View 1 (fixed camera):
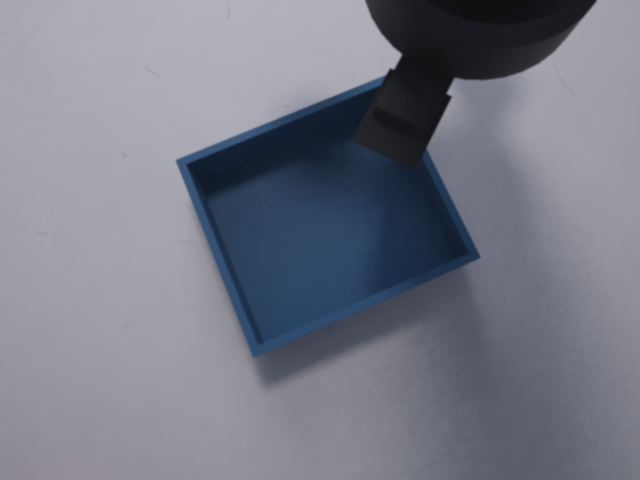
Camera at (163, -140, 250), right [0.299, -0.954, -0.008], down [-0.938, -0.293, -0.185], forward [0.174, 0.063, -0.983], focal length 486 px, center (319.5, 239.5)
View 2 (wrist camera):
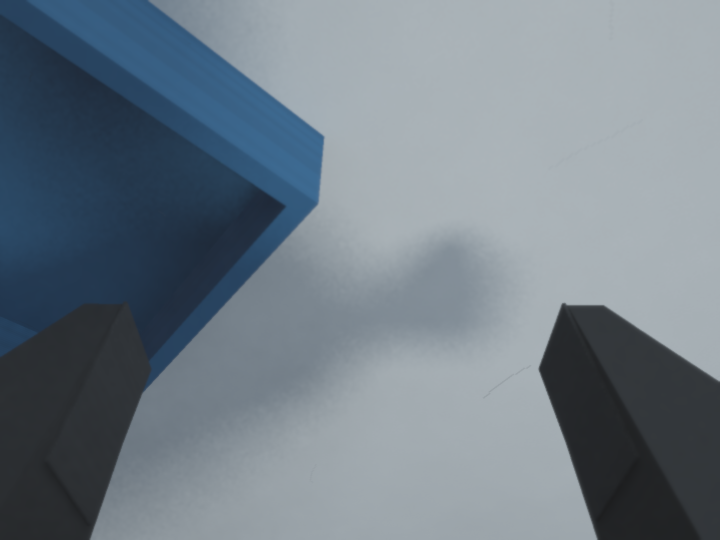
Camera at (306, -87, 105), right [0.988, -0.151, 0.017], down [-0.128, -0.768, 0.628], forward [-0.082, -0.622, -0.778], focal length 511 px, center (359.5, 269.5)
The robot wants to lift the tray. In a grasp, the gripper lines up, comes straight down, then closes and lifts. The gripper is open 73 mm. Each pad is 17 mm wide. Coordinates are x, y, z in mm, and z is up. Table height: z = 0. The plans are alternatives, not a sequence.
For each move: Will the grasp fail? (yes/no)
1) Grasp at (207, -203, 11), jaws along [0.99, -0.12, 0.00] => yes
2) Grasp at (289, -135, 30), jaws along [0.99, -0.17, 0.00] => yes
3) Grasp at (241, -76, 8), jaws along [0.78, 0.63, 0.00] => no
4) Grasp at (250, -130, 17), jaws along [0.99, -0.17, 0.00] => yes
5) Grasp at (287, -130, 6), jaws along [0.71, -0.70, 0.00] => yes
